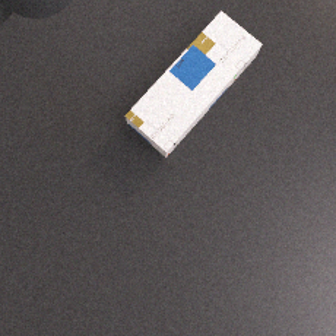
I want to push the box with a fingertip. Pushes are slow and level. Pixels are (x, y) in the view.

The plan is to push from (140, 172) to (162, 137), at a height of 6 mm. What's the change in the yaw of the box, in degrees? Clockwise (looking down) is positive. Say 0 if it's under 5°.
0
